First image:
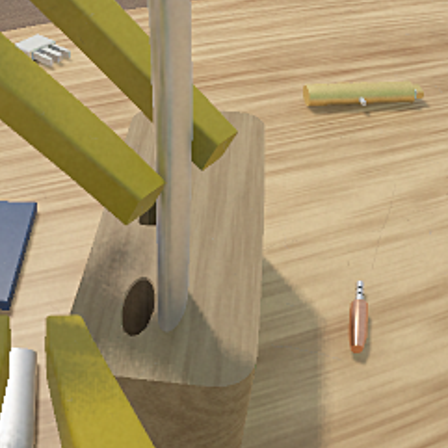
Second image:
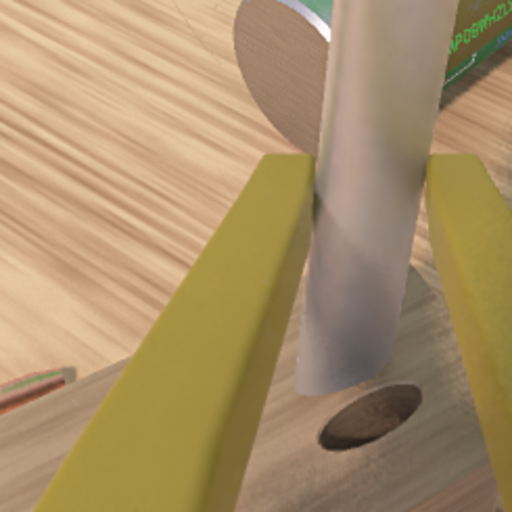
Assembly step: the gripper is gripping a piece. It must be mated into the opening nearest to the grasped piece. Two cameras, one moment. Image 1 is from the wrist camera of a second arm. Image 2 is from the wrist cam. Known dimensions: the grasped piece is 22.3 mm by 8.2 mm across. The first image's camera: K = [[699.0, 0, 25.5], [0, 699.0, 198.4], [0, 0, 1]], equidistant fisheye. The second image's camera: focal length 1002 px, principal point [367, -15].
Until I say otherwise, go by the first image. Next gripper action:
Tilt the piece's rear end 4° away from the camera, pivoting on its tip. Roll it 3° counterclockwise, as seen from its rear end. Shift the piece 1.02 cm left and 0.09 cm away from the camera. Then guide it straight in.
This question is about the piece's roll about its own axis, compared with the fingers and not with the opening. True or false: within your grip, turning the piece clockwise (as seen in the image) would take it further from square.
False
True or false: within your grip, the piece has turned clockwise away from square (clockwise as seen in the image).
False
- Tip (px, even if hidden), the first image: [172, 303]
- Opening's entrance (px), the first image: [138, 305]
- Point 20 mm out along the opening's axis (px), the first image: [136, 255]
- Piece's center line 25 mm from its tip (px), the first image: [173, 243]
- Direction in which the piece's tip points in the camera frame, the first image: [0.14, 0.74, 0.65]
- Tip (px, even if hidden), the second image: [344, 371]
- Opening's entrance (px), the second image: [372, 414]
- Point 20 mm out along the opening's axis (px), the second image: [376, 357]
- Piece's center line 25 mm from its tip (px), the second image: [355, 291]
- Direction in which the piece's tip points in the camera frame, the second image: [-0.10, 0.82, 0.56]
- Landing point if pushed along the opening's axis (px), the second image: [343, 375]
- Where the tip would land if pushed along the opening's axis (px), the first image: [172, 307]
